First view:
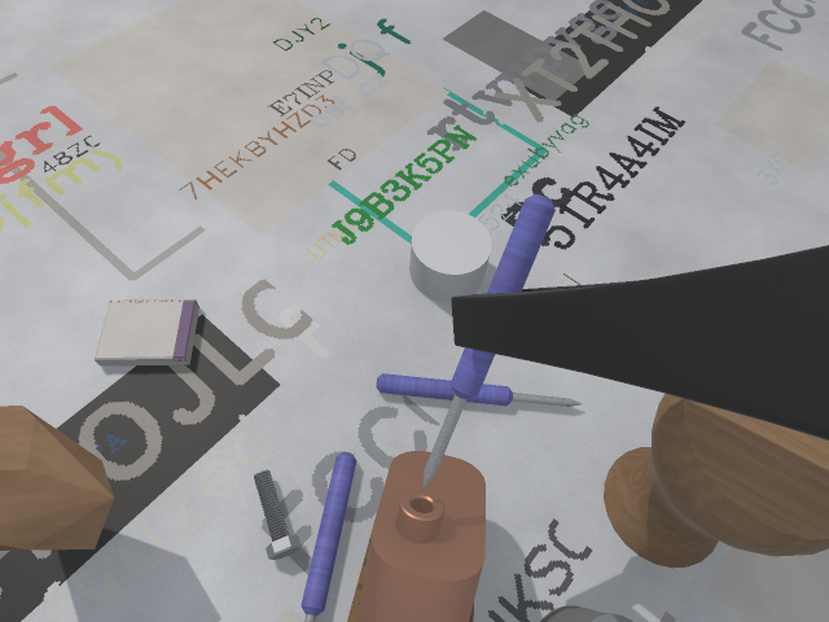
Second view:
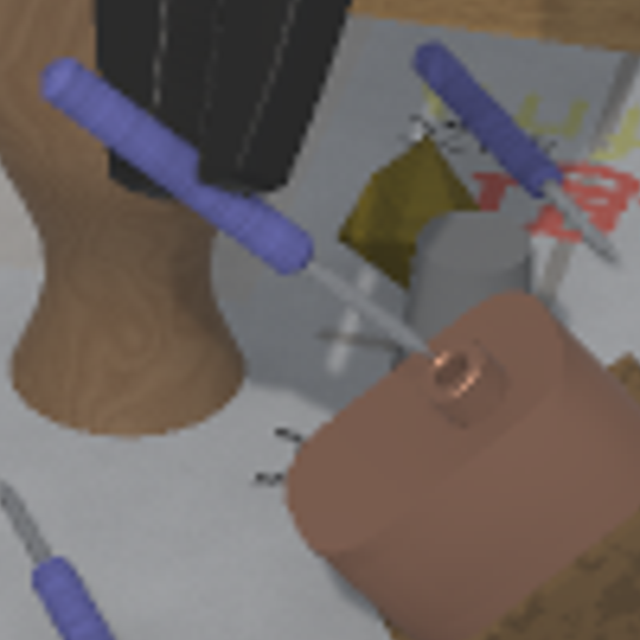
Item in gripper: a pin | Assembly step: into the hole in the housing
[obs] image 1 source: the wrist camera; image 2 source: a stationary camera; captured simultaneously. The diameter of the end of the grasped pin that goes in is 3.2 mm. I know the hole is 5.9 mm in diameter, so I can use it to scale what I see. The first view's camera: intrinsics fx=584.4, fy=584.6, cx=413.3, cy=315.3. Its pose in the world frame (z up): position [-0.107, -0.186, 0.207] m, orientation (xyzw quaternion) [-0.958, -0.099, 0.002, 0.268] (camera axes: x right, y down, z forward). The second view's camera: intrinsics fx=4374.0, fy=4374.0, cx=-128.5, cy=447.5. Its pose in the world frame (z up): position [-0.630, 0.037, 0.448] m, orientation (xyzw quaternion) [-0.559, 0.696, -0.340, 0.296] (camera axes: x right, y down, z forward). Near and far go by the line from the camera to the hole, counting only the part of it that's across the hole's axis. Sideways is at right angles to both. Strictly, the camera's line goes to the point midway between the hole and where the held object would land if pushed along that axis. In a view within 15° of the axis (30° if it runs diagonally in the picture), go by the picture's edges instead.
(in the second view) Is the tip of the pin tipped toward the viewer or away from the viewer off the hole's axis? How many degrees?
toward, 12°
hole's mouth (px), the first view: (422, 503)
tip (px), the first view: (423, 487)
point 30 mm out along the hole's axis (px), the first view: (442, 403)
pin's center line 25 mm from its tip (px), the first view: (459, 401)
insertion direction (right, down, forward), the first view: [-0.16, 0.92, 0.35]
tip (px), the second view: (430, 355)
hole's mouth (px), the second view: (449, 368)
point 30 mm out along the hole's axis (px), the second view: (338, 259)
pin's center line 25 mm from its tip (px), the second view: (311, 266)
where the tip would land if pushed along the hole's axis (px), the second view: (447, 372)
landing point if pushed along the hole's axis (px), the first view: (420, 502)
